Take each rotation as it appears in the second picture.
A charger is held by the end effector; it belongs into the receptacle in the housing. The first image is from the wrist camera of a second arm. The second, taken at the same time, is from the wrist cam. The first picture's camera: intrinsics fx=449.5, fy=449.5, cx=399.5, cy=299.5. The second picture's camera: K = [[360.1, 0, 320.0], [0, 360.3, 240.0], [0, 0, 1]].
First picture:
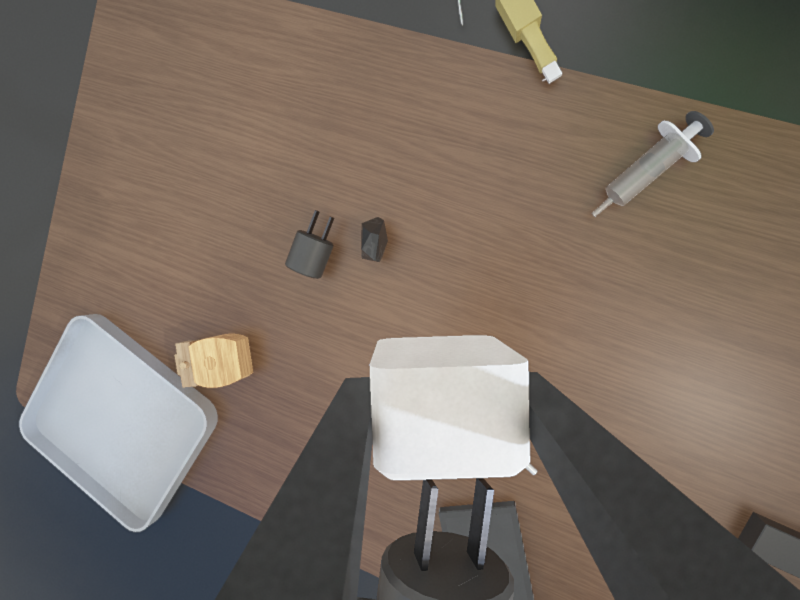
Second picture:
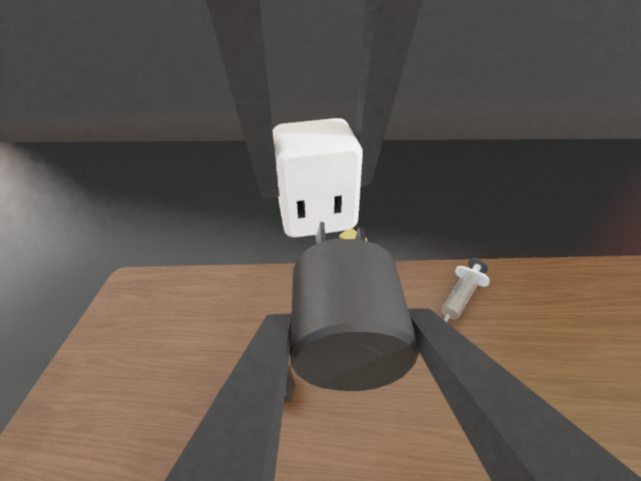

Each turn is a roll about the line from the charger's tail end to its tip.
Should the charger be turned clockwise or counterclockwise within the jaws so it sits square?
counterclockwise
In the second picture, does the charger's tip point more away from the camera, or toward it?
away
